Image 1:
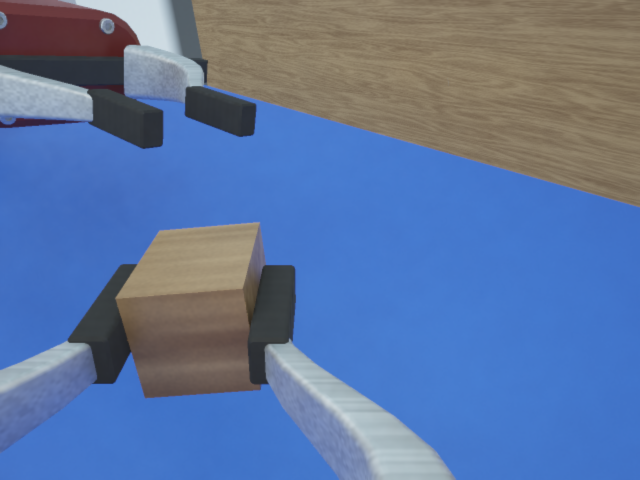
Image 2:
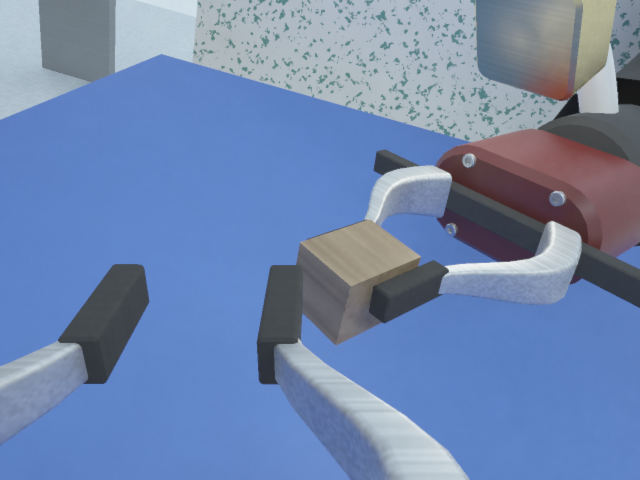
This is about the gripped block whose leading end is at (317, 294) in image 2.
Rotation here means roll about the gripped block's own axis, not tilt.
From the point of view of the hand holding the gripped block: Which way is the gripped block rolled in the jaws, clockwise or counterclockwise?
Counterclockwise
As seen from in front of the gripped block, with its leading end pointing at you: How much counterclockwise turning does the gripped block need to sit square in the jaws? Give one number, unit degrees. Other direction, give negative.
5
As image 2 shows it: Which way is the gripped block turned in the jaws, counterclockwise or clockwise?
Clockwise
